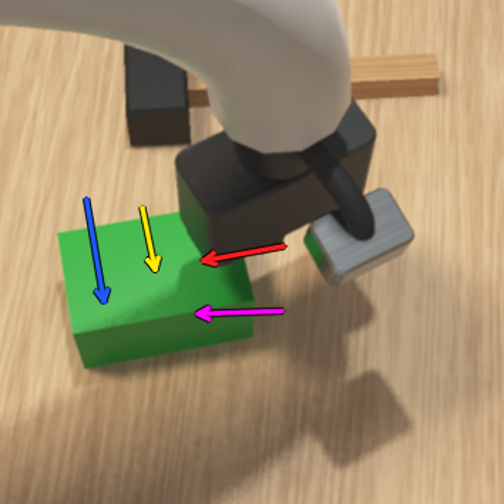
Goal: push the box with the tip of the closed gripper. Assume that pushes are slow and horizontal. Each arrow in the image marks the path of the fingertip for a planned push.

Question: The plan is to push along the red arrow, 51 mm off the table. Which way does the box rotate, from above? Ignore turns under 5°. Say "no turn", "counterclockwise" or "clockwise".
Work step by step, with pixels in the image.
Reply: The push goes from (283, 246) to (203, 260).
In the image, it goes mostly left.
The center of mass is at (157, 286). Projected to the push's height, it's at (155, 271).
The push's line passes through the center of mass.
Pushing left, through the center of mass, slides it with almost no turn.
Answer: no turn
